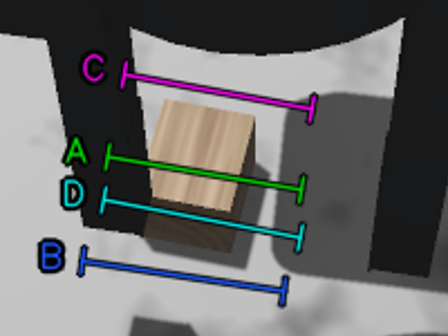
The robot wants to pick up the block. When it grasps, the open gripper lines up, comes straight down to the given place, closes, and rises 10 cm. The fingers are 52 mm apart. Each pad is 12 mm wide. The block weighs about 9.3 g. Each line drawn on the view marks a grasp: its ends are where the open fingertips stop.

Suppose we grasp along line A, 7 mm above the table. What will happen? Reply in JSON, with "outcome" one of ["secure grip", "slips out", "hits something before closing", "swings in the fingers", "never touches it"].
{"outcome": "secure grip"}
